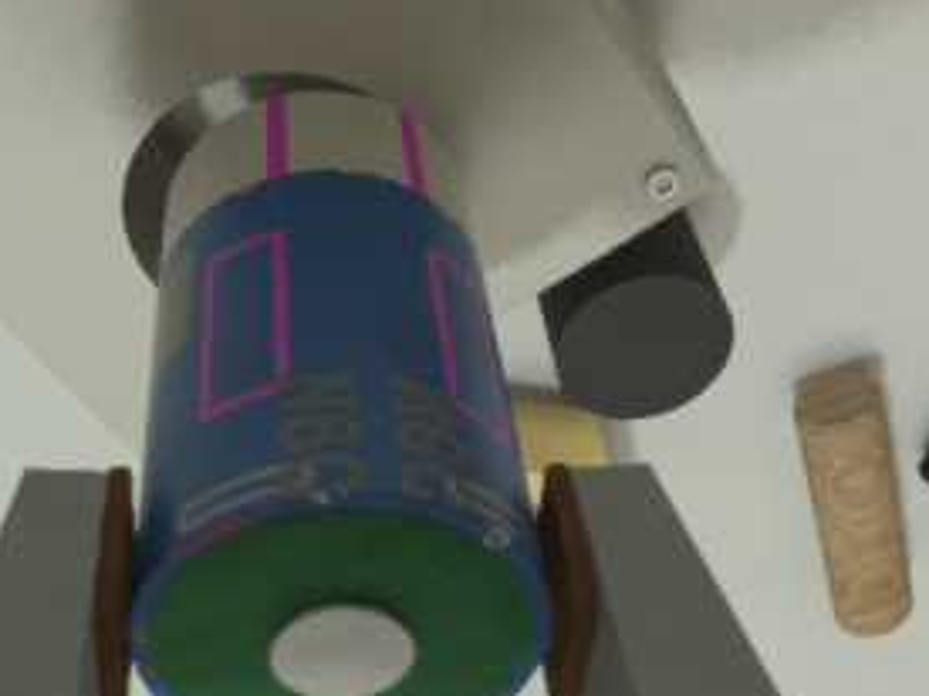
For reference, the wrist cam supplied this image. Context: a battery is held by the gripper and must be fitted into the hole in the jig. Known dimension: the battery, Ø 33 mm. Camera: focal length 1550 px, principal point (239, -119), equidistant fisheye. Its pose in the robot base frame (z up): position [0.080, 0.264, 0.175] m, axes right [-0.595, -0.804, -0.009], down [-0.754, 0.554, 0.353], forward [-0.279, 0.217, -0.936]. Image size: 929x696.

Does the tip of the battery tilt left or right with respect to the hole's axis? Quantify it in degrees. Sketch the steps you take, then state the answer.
Tip at (316, 221)
50 mm back along its center line: (336, 546)
If it were straight, that would be at (336, 546)
The difference has a component of 0.0 px right
At about 12.16 px/mm, that's 0.0 / 12.16 = 0.0 mm
Its rear end leans asin(0.0 / 50) = 0° that way
Answer: 0°

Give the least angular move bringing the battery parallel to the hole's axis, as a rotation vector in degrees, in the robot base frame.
[0, 0, 0]

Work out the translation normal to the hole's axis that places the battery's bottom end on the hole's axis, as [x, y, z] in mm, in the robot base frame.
[2.7, 3.0, 0.0]

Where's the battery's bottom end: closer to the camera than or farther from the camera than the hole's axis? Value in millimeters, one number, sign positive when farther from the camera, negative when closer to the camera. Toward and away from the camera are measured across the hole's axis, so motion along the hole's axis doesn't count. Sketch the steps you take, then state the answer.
Tip at (316, 221), hole at (279, 210)
Gap along the axis ≈ 1.6 mm
Pushed straight in, it lands at (315, 213)
Its miss has a component of 4.6 px farther from the camera
Scale that way ≈ 7.59 px/mm
Offset = 4.6 / 7.59 = 0.6 mm
Answer: 0.6

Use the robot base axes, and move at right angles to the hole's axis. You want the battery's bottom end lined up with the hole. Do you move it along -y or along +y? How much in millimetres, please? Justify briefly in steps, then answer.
Move right ≈ -4.0 mm, along [-0.55, -0.84, 0.00]
Move farther from the camera ≈ -0.6 mm, along [-0.84, 0.55, 0.00]
y: -4.0 × -0.84 + -0.6 × 0.55 = 3.0 mm
Answer: 3.0 mm +y

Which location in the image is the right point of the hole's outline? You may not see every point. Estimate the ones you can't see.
(436, 202)

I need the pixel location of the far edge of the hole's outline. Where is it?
(285, 334)

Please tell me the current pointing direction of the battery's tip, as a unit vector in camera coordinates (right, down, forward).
[0.01, -0.35, 0.94]

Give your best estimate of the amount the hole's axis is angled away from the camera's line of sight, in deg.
33

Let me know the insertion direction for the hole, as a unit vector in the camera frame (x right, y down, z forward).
[0.01, -0.35, 0.94]

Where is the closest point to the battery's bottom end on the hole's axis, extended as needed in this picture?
(279, 218)

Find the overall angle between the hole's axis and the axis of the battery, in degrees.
0
